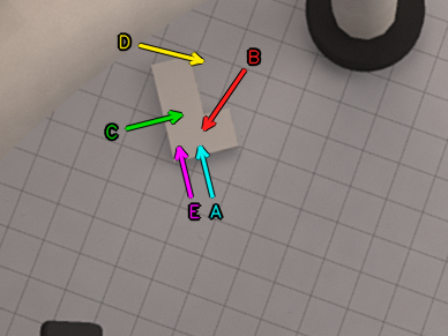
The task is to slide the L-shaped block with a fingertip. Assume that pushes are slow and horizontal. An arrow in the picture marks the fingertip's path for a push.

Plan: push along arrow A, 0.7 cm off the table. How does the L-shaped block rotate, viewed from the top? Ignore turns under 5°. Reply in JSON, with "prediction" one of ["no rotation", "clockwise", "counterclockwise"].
{"prediction": "no rotation"}

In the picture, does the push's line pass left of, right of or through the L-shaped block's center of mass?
Through it

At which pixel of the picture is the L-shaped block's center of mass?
(190, 113)

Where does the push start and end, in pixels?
From (212, 196) to (200, 147)
